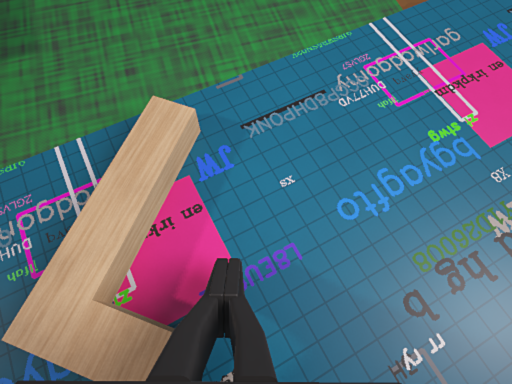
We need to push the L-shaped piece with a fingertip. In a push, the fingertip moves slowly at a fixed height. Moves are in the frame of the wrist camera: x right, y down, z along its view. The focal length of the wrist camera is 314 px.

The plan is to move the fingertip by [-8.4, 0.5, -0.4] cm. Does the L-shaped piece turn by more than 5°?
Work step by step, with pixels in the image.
The push goes from [228, 277] to [51, 290].
In the image, it goes mostly left.
The center of mass is at [122, 239].
The push's line passes below the center of mass.
Pushing left, below the center of mass, turns it clockwise.
Answer: Yes.
